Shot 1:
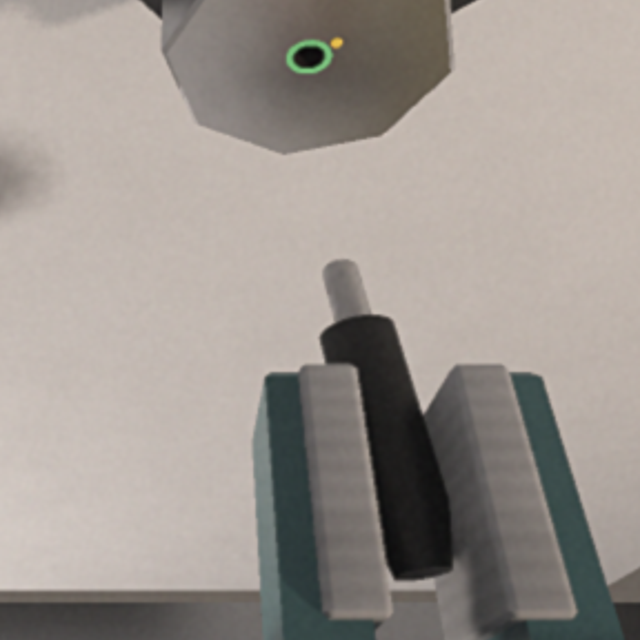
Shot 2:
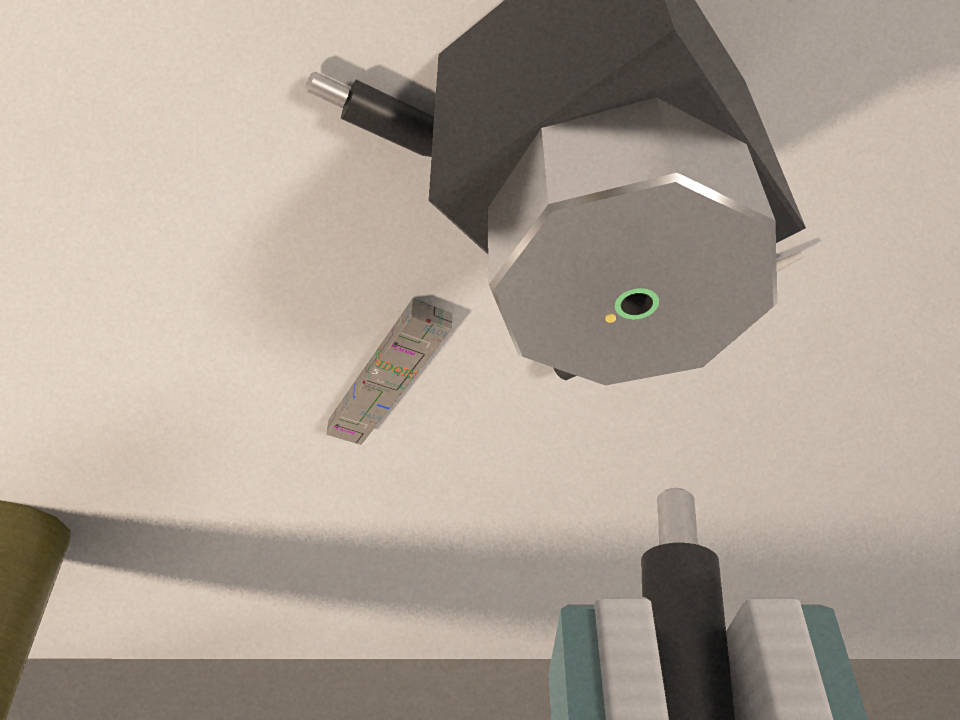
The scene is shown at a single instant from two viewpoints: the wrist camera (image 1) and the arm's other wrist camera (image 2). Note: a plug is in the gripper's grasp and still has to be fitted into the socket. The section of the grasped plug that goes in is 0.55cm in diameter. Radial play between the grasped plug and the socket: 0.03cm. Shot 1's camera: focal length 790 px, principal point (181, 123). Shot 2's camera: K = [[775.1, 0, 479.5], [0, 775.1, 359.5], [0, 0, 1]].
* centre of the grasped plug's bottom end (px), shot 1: (338, 265)
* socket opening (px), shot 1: (309, 57)
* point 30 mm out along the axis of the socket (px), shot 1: (329, 186)
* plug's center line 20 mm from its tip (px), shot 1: (374, 394)
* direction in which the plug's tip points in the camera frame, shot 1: [-0.11, -0.75, 0.65]
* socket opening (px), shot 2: (636, 304)
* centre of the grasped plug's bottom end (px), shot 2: (675, 494)
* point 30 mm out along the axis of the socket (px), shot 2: (660, 434)
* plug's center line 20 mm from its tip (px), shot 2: (683, 622)
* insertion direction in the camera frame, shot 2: [0.00, -0.76, 0.64]
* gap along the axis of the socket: 43 mm
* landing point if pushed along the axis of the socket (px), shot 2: (638, 294)
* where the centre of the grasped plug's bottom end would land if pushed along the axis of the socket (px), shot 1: (308, 67)

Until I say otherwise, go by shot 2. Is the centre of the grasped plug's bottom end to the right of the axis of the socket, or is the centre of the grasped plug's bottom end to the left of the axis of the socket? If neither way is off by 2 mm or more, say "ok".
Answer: ok

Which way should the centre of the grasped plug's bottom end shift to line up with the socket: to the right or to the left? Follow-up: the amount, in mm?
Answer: 1 mm left

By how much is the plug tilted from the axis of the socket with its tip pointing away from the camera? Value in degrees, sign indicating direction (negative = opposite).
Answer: 3

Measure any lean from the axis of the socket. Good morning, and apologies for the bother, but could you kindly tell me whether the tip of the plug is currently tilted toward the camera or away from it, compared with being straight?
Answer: Away

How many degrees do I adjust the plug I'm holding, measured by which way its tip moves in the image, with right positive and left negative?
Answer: -6°

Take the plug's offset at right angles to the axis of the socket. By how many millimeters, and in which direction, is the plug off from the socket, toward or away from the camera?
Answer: 3 mm toward the camera

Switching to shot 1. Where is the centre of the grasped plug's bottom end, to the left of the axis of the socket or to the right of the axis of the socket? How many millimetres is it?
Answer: 0 mm

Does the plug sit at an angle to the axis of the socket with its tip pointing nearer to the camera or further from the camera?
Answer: nearer

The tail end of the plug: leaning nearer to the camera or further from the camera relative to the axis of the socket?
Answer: further
